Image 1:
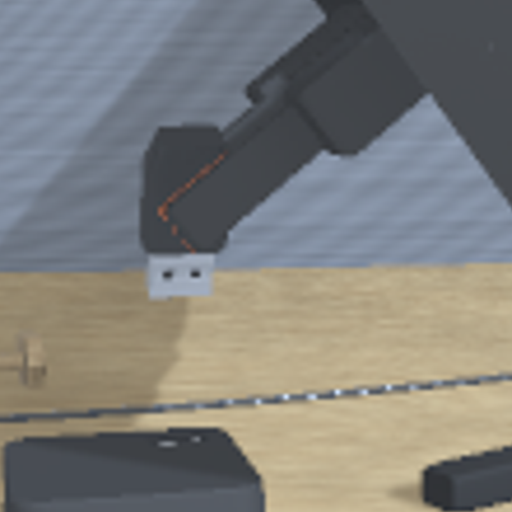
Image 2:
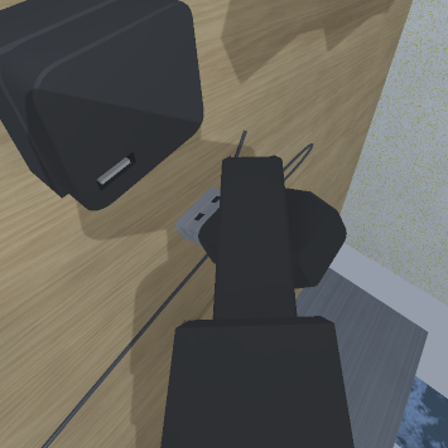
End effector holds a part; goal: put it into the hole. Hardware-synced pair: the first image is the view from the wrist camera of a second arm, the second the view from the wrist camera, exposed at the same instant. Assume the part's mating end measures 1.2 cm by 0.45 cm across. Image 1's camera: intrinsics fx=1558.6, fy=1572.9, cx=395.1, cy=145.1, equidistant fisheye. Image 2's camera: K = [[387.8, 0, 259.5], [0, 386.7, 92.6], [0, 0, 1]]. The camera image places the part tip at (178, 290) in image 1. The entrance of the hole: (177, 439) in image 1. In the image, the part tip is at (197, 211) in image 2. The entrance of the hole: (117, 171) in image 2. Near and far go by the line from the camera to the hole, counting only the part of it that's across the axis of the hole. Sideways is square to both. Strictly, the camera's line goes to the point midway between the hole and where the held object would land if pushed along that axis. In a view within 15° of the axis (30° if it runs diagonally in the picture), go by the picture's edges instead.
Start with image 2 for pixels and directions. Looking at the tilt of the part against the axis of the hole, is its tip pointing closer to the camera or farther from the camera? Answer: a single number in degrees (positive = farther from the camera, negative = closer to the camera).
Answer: 30
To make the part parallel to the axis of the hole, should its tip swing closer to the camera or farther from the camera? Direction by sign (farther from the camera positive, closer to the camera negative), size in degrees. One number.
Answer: -30
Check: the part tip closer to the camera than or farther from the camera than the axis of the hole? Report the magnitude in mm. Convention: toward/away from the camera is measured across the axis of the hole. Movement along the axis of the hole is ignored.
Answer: Closer, 8.5 mm
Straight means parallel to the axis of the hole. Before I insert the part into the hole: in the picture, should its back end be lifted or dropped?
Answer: Dropped
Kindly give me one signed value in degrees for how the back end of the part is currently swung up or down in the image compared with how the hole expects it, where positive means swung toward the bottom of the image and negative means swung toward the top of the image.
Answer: -10°
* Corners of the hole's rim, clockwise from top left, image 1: (146, 438), (206, 434), (210, 440), (148, 444)
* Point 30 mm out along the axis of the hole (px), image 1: (171, 291)
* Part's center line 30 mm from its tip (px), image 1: (188, 161)
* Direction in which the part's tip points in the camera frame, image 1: [-0.14, 0.82, 0.55]
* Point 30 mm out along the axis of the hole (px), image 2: (197, 229)
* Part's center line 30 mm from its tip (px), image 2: (298, 239)
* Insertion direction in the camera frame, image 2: [-0.81, -0.38, 0.45]
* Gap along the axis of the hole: 31.6 mm
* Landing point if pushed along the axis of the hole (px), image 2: (108, 149)
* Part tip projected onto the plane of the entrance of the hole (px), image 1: (185, 450)
